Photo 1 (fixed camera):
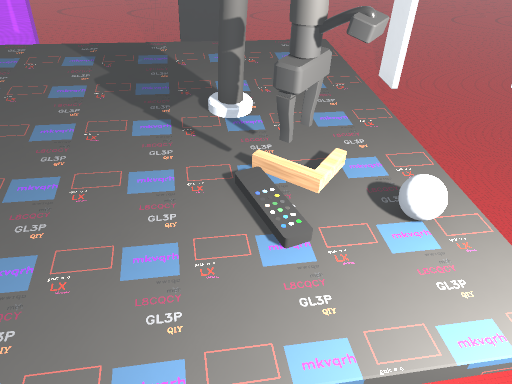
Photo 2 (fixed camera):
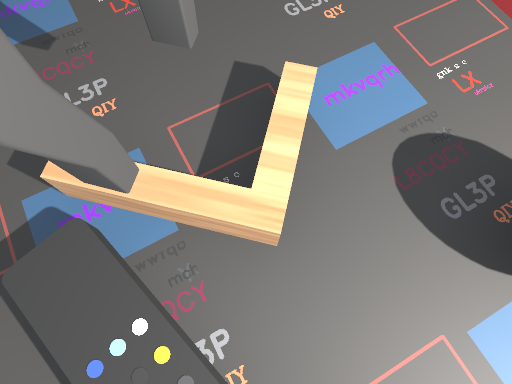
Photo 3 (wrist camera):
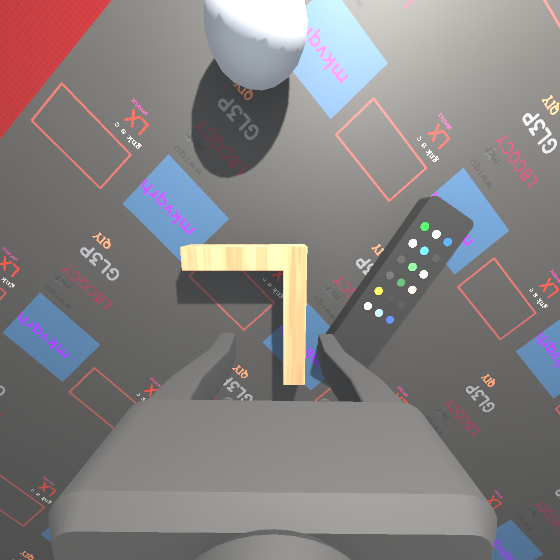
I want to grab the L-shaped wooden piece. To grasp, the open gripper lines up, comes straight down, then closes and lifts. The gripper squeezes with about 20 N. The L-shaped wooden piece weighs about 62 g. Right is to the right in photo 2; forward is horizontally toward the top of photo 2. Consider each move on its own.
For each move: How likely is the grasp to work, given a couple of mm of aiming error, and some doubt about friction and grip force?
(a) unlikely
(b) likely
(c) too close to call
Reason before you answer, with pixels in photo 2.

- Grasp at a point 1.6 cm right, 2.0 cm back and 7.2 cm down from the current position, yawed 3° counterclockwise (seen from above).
Open fingertips: (197, 259) and (222, 167)
Their height above the table: 0.6 cm
Way in: clear.
The fingers overlap it by 2.1 cm from their tips.
Width at the pads: 1.8 cm
Once gripped, the pads press on it head-on.
Weight: about 62 g
Center of mass: (217, 171), 2.0 cm horizontally from the middle of where it's gripped
The pads can hold that.
Answer: b

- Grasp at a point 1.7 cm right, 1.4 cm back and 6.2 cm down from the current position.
Open fingertips: (193, 243) and (224, 150)
Their height above the table: 1.6 cm
Way in: clear.
The fingers overlap it by 1.0 cm from their tips.
Width at the pads: 1.8 cm
Once gripped, the pads press on it head-on.
Weight: about 62 g
Center of mass: (217, 171), 2.0 cm horizontally from the middle of where it's gripped
The pads can hold that.
Answer: b

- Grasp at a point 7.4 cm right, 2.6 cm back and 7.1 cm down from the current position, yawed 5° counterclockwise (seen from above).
Open fingertips: (310, 271) and (321, 176)
Their height above the table: 0.7 cm
Way in: clear.
Between the pads: nothing. They close 0.7 cm to the side of it.
Answer: a

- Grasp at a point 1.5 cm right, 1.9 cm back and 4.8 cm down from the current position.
Open fingertips: (183, 248) and (218, 146)
Their height above the table: 3.0 cm
Way in: clear.
Between the pads: nothing. They close 0.4 cm short of it.
Answer: a

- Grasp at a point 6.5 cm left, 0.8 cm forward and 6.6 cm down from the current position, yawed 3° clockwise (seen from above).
Open fingertips: (40, 204) and (88, 121)
Their height above the table: 1.2 cm
Way in: clear.
The fingers overlap it by 1.5 cm from their tips.
Width at the pads: 1.8 cm
Once gripped, the pads press on it head-on.
Weight: about 62 g
Center of mass: (217, 171), 8.3 cm horizontally from the middle of where it's gripped
The pads can hold that.
Answer: b

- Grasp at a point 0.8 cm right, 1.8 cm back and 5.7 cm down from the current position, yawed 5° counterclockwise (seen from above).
Open fingertips: (177, 250) and (202, 152)
Their height above the table: 2.1 cm
Way in: clear.
The fingers overlap it by 0.5 cm from their tips.
Width at the pads: 1.9 cm
Once gripped, the pads press on it head-on.
Weight: about 62 g
Center of mass: (217, 171), 2.2 cm horizontally from the middle of where it's gripped
The pads can hold that.
Answer: b

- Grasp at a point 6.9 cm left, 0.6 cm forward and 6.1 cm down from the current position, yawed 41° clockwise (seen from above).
Open fingertips: (2, 185) and (97, 135)
Their height above the table: 1.7 cm
Way in: clear.
The fingers overlap it by 0.9 cm from their tips.
They only catch its edge, so the first finger pushes it aside.
Answer: a

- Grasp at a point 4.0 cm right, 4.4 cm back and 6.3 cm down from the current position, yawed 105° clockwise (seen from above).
Open fingertips: (208, 226) and (303, 280)
Their height above the table: 1.5 cm
Way in: a finger hits the L-shaped wooden piece at (214, 207).
Answer: a
